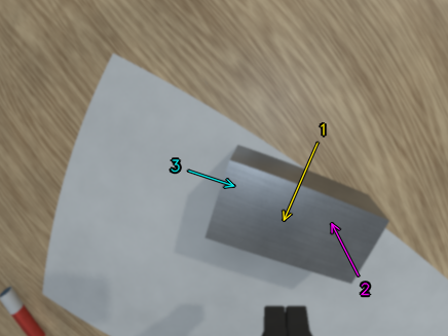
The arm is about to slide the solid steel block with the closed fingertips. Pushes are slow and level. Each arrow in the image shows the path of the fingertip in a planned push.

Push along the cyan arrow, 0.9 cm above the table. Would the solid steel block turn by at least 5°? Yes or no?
No
